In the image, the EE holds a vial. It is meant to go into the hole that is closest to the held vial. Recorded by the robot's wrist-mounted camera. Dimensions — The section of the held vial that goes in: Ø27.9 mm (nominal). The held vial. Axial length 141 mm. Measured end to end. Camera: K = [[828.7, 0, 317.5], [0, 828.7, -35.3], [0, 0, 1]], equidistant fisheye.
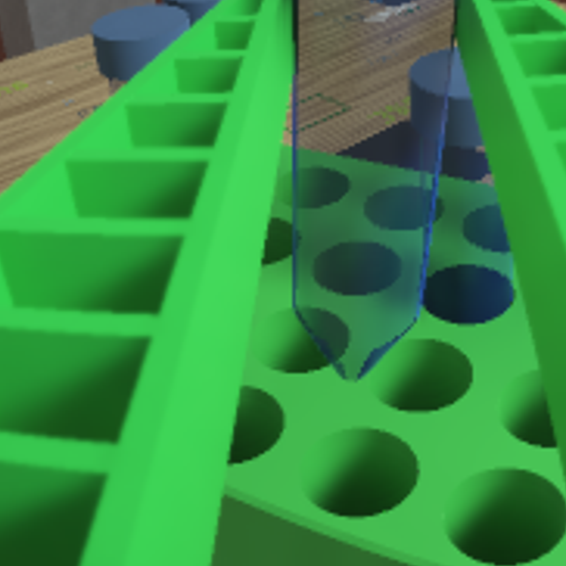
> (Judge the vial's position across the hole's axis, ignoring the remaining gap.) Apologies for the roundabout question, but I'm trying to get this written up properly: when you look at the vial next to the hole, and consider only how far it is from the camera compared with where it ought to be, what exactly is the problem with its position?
It's too far from the camera

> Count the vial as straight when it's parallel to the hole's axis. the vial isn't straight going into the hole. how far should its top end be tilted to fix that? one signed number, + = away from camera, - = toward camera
+7°

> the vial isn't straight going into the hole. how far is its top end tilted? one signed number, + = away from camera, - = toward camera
-7°
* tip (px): (351, 369)
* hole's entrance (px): (358, 470)
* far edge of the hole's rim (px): (355, 427)
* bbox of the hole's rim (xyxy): [298, 427, 419, 517]
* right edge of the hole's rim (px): (418, 465)
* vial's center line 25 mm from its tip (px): (356, 299)
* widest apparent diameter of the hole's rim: 120 px
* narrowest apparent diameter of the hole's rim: 89 px
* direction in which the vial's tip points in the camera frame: [-0.02, 0.92, 0.40]
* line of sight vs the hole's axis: 38°
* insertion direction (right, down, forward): [0.07, 0.95, 0.29]
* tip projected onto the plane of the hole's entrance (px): (356, 446)
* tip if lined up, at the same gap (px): (353, 394)
